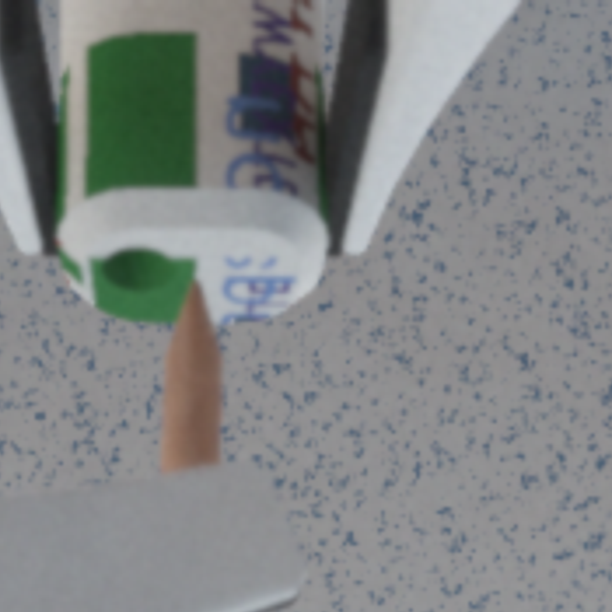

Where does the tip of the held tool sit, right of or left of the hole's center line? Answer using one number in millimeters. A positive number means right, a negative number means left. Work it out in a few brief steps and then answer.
Leading end at [196, 282], hole at [138, 269]
Gap along the axis ≈ 11.5 mm
Pushed straight in, it lands at [196, 150]
Its miss has a component of 57.0 px right
Scale that way ≈ 11.7 px/mm
Offset = 57.0 / 11.7 = 4.9 mm
Final answer: 4.9
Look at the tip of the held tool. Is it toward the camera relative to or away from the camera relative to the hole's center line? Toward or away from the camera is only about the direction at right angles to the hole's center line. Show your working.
Leading end at [196, 282], hole at [138, 269]
Gap along the axis ≈ 11.5 mm
Pushed straight in, it lands at [196, 150]
Its miss has a component of 119.7 px toward the camera
Scale that way ≈ 7.48 px/mm
Offset = 119.7 / 7.48 = 16.0 mm
Final answer: Toward
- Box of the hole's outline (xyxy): [101, 246, 176, 291]
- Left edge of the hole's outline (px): [101, 269]
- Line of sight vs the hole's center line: 57°
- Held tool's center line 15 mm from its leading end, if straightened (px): [196, 462]
